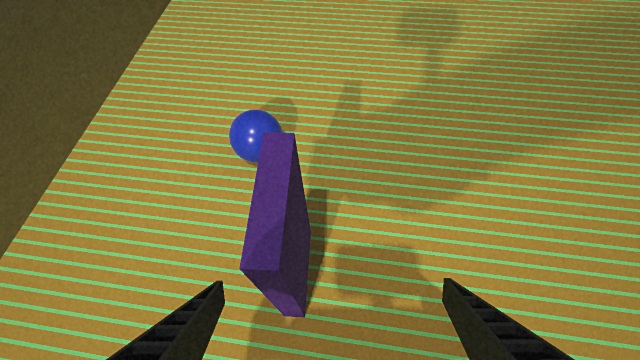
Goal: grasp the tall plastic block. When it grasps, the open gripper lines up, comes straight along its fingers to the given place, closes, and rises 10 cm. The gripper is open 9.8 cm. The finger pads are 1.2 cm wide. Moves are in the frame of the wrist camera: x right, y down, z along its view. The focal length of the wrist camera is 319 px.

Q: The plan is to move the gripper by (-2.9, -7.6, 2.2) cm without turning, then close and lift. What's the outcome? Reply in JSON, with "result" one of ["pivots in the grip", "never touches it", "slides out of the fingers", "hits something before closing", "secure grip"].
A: {"result": "secure grip"}
